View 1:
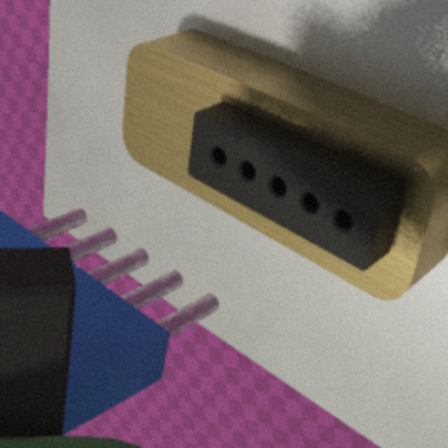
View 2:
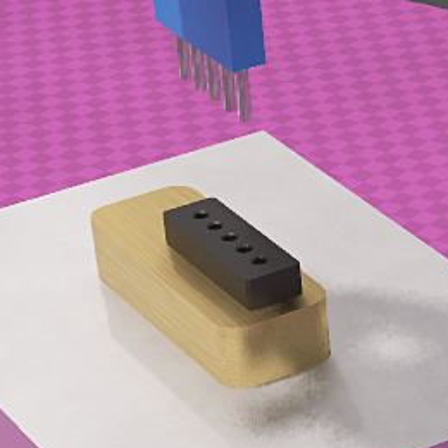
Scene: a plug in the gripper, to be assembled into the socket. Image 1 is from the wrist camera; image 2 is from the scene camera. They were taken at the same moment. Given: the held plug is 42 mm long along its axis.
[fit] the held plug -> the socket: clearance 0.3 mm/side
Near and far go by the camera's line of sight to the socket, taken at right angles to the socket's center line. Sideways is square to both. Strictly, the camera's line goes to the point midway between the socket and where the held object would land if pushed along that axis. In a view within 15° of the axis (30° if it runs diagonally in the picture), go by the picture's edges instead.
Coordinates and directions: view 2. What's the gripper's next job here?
It's lined up and straight, so push it straight in.
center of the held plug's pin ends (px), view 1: x=142, y=256
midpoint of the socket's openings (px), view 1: x=277, y=187
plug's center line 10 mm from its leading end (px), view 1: x=98, y=277
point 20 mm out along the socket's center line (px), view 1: x=211, y=221
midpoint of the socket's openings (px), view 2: x=229, y=237
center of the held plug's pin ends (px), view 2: x=215, y=98
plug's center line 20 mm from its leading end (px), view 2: x=207, y=20
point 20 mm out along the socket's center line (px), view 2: x=222, y=165
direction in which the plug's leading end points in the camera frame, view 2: [0.05, 0.80, 0.60]
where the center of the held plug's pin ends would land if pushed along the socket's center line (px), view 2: x=230, y=237
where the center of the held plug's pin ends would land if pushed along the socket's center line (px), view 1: x=277, y=187
